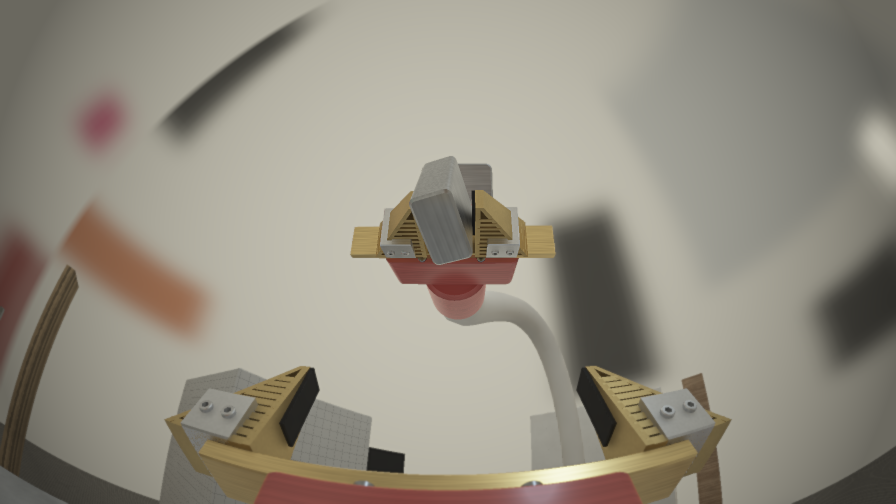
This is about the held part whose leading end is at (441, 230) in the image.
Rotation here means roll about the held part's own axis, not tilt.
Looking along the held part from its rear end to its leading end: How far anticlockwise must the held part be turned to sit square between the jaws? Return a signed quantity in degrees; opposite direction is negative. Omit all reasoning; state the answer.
16
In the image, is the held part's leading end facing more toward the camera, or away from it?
toward
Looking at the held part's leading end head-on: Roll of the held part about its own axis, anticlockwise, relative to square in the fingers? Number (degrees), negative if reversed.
16
